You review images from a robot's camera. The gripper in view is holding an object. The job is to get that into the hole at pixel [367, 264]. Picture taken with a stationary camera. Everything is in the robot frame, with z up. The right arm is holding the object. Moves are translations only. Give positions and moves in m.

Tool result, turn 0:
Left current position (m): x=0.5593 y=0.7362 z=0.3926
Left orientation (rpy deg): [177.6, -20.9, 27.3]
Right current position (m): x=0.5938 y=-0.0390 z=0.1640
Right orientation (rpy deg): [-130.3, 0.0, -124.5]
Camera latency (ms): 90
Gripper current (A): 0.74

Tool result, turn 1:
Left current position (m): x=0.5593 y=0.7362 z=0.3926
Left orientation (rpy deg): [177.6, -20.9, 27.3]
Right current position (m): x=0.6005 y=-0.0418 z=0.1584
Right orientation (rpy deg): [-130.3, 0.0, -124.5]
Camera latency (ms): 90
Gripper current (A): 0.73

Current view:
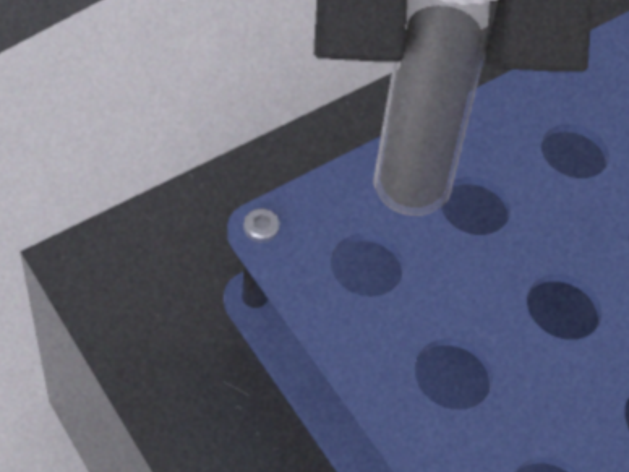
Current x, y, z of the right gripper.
x=0.6005 y=-0.0418 z=0.1584

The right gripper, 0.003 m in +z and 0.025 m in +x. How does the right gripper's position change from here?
x=0.0250 y=0.0000 z=0.0030

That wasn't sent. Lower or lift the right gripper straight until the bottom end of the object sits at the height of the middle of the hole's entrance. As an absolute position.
x=0.6005 y=-0.0418 z=0.1185

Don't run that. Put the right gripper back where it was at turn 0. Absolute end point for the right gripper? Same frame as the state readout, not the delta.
x=0.5938 y=-0.0390 z=0.1640
